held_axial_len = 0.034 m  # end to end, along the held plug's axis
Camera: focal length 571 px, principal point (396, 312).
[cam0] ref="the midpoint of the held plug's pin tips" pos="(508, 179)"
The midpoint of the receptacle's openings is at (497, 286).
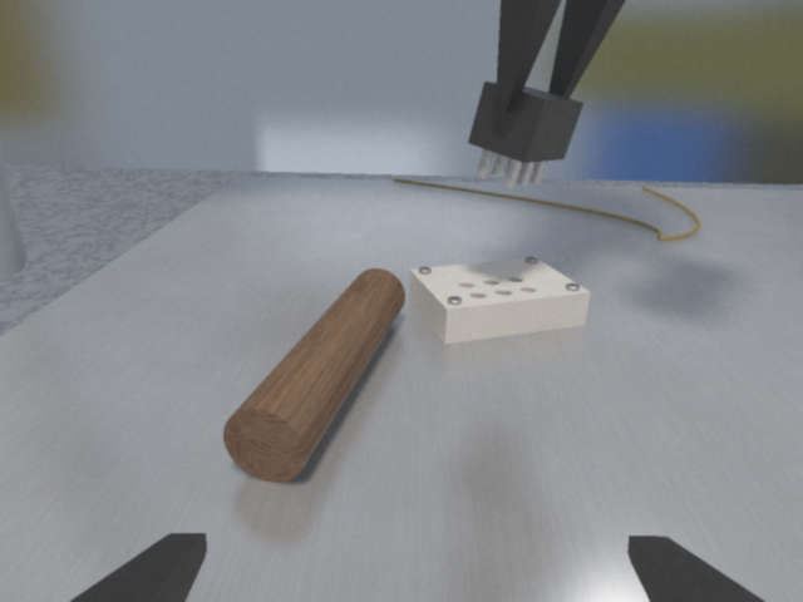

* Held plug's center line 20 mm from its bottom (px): (524, 129)
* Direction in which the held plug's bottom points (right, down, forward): [-0.21, 0.87, 0.45]
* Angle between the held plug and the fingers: 0 deg
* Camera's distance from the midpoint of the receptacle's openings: 25.6 cm

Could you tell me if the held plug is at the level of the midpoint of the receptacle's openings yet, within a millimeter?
No
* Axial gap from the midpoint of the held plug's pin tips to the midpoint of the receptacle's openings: 47 mm
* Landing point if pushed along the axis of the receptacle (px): (498, 287)

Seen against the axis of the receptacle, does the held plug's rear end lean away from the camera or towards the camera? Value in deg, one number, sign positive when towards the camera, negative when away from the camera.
0

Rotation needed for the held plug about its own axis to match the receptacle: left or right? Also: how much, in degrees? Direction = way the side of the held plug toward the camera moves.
35 deg left

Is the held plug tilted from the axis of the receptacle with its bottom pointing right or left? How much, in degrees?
12 deg left

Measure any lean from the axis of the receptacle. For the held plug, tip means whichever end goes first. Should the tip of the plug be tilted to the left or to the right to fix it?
The tip should be tilted to the right.

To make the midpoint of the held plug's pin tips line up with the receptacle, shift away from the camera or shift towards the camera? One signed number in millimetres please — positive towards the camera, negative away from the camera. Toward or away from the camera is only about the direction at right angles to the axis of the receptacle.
-1

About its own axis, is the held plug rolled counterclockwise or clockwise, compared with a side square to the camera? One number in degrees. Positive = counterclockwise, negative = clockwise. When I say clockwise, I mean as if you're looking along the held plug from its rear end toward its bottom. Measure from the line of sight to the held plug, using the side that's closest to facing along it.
-24
